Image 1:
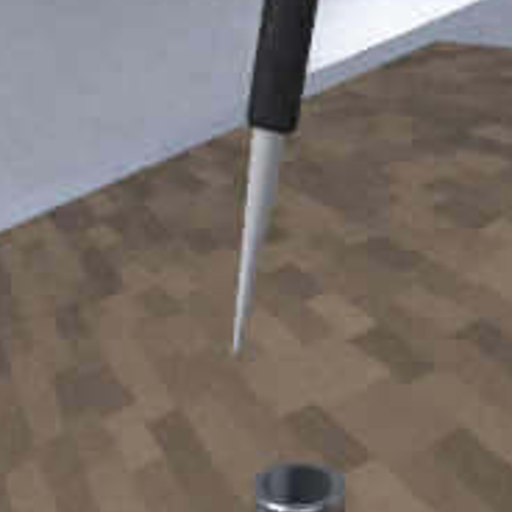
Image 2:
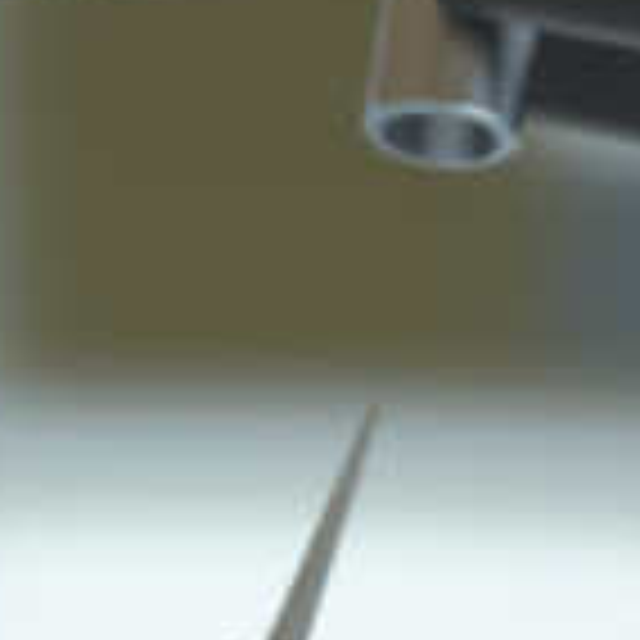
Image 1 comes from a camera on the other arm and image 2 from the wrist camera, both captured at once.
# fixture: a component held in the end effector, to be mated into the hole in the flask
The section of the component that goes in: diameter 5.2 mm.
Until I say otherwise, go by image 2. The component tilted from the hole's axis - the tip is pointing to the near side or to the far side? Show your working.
If it were straight, the component would be seen about 78° from end-on
It's seen about 69° from end-on
Its back end leans 78 - 69 = 9° to the near side, so its tip points to the far side
Final answer: far side

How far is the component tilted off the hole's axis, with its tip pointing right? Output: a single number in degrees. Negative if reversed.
11

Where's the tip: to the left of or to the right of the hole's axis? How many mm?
left, 1.8 mm

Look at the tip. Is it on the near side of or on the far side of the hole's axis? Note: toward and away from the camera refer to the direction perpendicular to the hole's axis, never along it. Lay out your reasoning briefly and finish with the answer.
Image 2: tip at (383, 387), hole at (439, 138)
Image 1: tip at (235, 351), hole at (299, 484)
Let g be the gap along the axis, d the offset away from image 2's camera, and s the offset to the right in image 2
s ≈ -1.8 mm
In image 2 it looks 26.6 mm out along the axis: 0.93 g + 0.36 d = 26.6
In image 1 it looks -10.4 mm across the axis (right is positive): -1.0 d - 0.05 s = -10.4
Solving: g = 24.5 mm, d = 10.5 mm
Final answer: far side

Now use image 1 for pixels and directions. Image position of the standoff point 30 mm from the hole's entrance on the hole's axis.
(298, 325)

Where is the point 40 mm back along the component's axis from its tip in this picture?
(276, 94)

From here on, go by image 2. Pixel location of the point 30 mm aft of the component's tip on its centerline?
(293, 626)

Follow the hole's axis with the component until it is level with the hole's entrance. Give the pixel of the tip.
(418, 172)

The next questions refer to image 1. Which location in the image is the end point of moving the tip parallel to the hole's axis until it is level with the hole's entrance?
(241, 477)

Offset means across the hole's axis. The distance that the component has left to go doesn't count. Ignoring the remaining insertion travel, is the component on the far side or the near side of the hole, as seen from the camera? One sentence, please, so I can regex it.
It is on the far side.

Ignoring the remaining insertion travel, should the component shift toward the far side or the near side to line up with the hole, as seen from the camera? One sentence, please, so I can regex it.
It should shift toward the near side.

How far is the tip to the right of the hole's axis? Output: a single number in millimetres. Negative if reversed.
-10.3
